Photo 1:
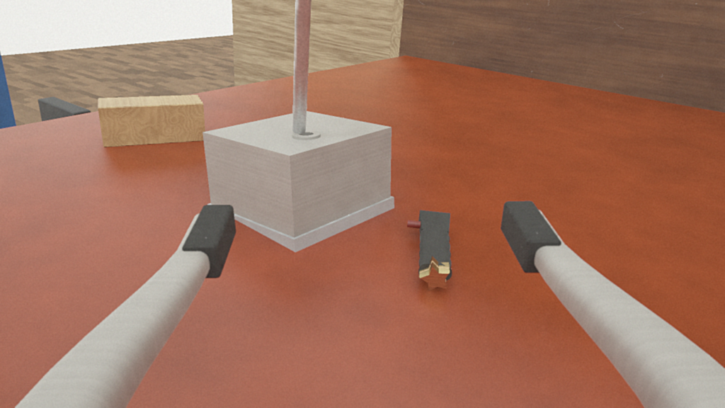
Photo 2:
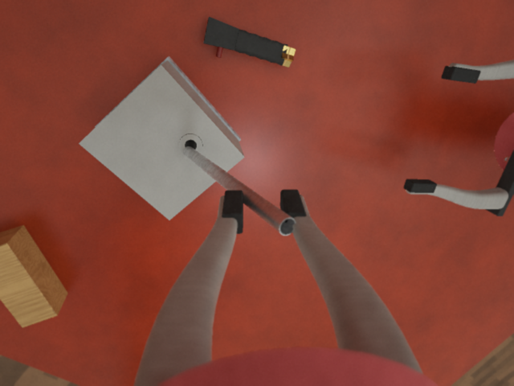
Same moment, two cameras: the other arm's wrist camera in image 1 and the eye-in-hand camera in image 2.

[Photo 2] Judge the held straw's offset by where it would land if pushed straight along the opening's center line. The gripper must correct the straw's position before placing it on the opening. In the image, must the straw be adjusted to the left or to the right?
To the right
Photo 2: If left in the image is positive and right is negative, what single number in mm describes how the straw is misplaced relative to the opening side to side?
+0.9 mm
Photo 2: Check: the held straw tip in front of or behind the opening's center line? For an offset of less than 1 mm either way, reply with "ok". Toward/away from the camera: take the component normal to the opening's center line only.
Behind
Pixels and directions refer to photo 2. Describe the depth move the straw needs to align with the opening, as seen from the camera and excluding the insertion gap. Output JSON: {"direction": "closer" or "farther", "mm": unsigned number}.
{"direction": "closer", "mm": 3.8}
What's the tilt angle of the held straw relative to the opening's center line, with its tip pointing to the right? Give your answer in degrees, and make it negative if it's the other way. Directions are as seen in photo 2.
-18.4
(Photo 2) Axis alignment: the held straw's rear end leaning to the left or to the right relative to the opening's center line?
Right
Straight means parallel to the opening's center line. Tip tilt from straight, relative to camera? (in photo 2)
6.8° away from the camera.
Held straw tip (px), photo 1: (299, 130)
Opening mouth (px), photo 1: (306, 133)
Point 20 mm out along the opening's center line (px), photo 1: (304, 94)
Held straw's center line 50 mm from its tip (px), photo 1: (302, 36)
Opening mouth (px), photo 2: (190, 145)
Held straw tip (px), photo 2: (188, 151)
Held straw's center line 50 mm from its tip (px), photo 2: (218, 174)
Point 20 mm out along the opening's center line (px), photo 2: (189, 155)
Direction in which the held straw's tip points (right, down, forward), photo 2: [-0.47, -0.33, 0.82]
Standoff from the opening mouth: 1.7 mm
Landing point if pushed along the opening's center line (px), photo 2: (188, 150)
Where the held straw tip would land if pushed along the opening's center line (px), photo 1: (299, 133)
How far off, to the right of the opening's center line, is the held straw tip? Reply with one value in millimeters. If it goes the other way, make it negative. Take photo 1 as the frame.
-3.6
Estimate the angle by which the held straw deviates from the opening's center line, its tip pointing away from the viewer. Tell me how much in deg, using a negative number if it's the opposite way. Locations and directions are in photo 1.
19.2
